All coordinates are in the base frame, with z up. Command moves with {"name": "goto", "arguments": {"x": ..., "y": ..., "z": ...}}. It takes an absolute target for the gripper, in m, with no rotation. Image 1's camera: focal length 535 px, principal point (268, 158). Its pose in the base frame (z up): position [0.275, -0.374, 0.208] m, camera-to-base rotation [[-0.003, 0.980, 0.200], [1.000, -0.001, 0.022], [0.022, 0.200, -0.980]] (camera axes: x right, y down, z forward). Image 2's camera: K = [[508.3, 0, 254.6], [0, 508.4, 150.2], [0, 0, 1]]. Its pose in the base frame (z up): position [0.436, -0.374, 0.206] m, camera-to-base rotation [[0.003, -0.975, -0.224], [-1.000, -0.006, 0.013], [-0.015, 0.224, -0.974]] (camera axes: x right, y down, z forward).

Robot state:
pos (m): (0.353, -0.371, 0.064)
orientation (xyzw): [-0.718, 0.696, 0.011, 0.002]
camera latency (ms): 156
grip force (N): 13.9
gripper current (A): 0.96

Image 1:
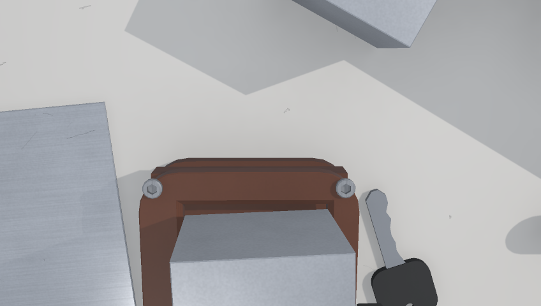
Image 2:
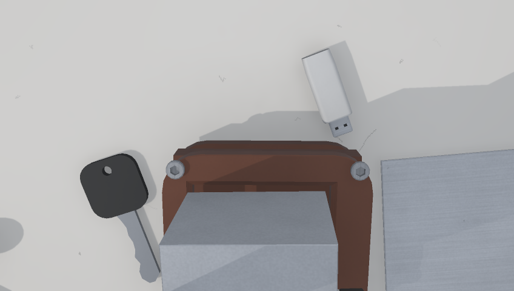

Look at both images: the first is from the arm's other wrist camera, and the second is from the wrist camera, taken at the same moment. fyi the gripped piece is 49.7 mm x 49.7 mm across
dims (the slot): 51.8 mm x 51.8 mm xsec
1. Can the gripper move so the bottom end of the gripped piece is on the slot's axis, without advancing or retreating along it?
{"name": "goto", "arguments": {"x": 0.353, "y": -0.372, "z": 0.064}}
